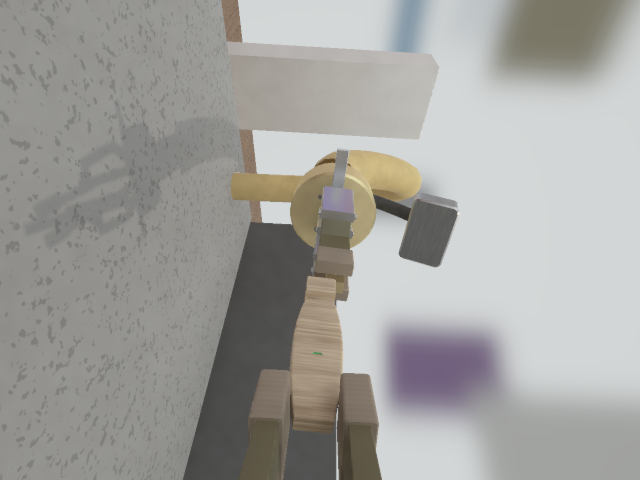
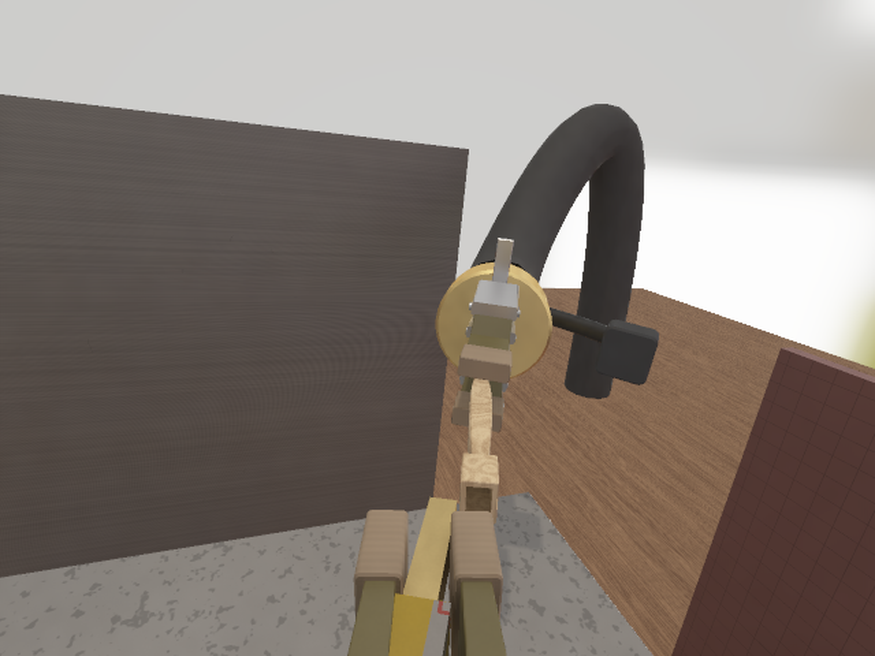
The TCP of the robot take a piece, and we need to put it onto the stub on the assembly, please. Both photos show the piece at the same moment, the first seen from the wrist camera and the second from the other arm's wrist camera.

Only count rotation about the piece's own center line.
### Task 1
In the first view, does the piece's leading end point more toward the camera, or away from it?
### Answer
away
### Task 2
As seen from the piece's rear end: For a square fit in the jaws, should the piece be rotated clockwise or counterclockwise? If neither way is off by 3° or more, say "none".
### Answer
counterclockwise
